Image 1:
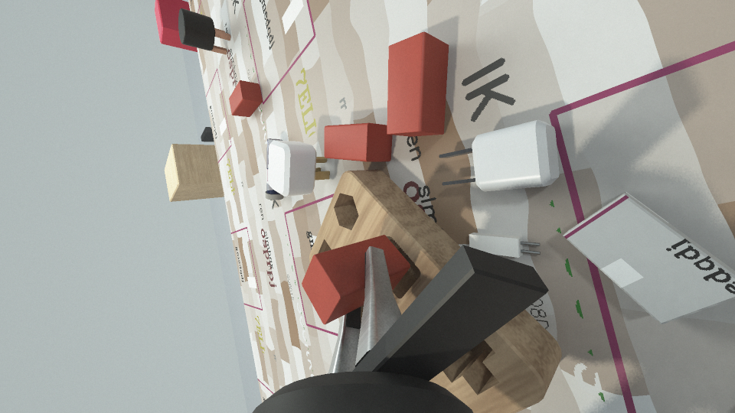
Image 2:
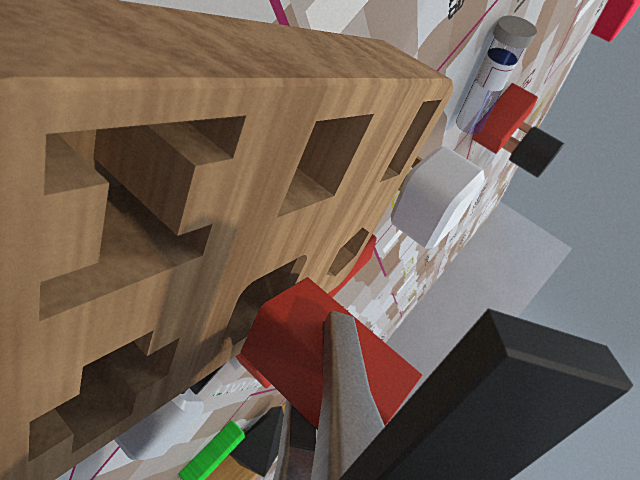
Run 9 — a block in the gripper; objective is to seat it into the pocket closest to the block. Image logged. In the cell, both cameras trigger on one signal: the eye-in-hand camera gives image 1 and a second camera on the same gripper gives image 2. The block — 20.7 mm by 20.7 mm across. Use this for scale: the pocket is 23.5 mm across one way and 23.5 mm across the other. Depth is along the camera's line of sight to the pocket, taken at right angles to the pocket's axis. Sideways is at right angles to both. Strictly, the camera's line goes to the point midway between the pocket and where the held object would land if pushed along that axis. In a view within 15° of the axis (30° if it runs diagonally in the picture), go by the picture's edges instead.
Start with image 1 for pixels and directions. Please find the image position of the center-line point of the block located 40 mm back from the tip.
[319, 289]

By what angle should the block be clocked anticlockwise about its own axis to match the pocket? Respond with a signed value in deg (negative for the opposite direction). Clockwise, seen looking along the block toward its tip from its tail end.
0

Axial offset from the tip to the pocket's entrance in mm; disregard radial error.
3 mm

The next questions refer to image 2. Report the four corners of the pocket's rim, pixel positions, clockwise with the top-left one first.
[246, 289], [304, 258], [277, 313], [221, 350]

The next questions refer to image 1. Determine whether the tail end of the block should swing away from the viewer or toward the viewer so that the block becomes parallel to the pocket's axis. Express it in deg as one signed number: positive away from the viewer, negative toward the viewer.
0

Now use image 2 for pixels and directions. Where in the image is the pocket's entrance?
[264, 303]

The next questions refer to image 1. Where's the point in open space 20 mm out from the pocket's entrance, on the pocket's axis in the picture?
[363, 282]

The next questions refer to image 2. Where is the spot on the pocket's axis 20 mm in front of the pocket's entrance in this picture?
[317, 352]

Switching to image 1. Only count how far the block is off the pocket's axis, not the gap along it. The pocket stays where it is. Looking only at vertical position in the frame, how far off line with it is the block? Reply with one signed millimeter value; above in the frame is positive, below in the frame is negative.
+4 mm

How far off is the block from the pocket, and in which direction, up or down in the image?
4 mm up

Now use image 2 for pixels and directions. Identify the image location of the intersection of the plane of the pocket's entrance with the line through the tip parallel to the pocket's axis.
[267, 307]

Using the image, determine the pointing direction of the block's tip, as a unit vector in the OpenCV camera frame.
[-0.74, -0.60, 0.32]

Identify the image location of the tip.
[274, 314]

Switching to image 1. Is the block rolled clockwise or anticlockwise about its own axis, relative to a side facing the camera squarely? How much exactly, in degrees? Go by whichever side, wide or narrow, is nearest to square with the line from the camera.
Anticlockwise, 25°

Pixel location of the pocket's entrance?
[392, 270]

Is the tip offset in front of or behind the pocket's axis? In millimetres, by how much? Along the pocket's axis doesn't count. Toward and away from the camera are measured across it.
In front, 2 mm

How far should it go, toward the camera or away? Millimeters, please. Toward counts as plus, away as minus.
-2 mm

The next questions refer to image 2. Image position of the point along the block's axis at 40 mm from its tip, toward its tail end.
[386, 417]

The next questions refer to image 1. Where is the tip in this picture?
[388, 262]

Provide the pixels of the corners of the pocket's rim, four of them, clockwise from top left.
[388, 237], [419, 274], [397, 302], [370, 266]

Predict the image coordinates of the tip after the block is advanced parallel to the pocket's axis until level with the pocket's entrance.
[392, 261]
